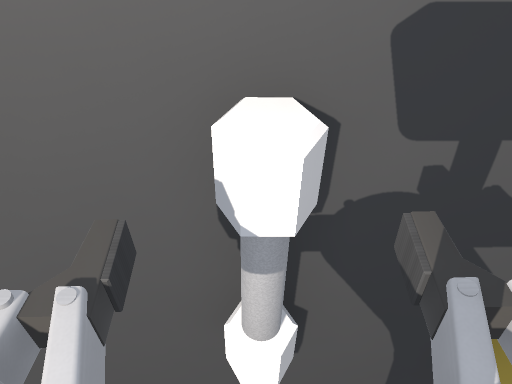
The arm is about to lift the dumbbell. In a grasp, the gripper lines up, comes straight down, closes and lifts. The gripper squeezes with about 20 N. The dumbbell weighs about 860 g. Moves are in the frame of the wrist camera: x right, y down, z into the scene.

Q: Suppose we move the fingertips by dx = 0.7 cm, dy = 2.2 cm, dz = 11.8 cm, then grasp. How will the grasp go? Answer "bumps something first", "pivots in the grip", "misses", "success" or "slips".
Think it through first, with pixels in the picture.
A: Open fingertips: [203, 254] and [341, 250]
Their height above the table: 0.8 cm
Way in: clear.
The fingers overlap it by 2.4 cm from their tips.
Width at the pads: 2.4 cm
Once gripped, the pads press on it head-on.
Weight: about 860 g
Center of mass: [263, 273], 0.3 cm horizontally from the middle of where it's gripped
The pads can hold that.
Answer: success

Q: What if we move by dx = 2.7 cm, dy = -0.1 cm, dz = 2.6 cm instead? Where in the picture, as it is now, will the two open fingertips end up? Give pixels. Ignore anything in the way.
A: [230, 224] and [452, 219]

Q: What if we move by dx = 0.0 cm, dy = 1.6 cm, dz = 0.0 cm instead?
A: [132, 291] and [397, 285]

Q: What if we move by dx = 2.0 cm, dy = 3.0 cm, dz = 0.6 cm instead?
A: [203, 333] and [457, 328]

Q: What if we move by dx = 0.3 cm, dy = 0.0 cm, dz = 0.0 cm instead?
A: [141, 236] and [407, 229]
